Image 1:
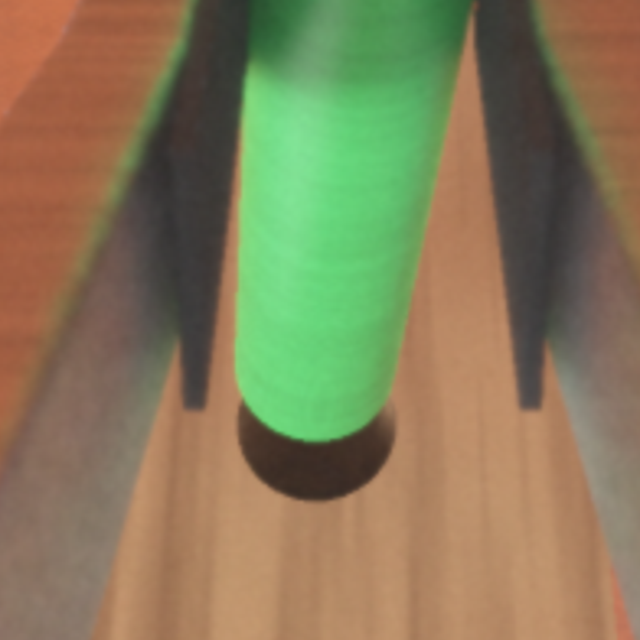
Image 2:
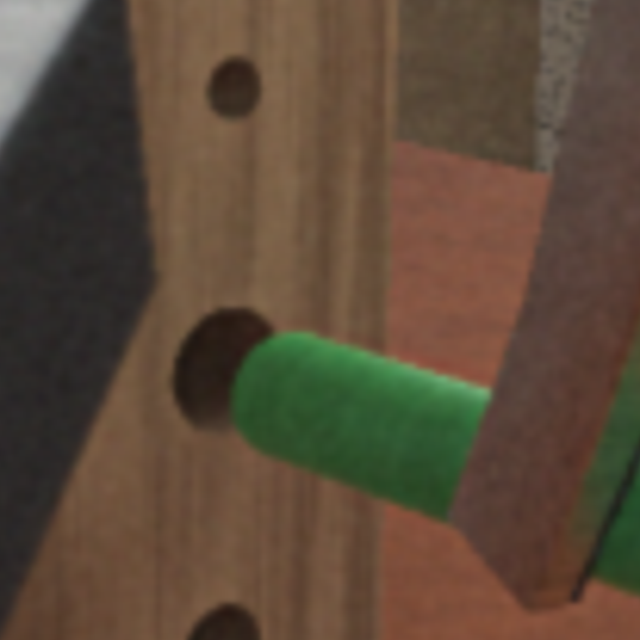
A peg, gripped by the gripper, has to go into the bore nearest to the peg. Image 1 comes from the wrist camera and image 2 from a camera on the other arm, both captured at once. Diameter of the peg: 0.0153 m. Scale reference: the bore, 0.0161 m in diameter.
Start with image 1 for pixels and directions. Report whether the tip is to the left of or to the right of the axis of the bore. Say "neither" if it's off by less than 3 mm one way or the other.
neither
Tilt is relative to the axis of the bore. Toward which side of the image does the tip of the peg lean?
Left
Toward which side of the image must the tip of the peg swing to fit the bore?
Right
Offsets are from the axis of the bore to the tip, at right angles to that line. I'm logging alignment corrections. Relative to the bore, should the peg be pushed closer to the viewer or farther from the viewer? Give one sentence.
It should be pushed closer to the viewer.
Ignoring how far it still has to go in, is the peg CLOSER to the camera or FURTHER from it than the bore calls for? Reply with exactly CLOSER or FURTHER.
FURTHER
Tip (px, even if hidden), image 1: [314, 369]
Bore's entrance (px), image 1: [316, 422]
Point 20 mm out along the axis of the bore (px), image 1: [312, 338]
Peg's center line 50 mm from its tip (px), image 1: [348, 90]
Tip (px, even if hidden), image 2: [280, 392]
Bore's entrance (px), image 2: [228, 371]
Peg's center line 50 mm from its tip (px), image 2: [526, 477]
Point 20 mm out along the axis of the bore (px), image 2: [325, 398]
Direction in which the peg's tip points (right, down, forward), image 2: [-0.66, -0.09, 0.75]
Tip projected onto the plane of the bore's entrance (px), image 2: [228, 377]
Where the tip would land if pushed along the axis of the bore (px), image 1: [317, 414]
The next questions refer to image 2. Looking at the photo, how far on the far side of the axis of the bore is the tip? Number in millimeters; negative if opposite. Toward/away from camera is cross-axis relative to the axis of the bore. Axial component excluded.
+0.3
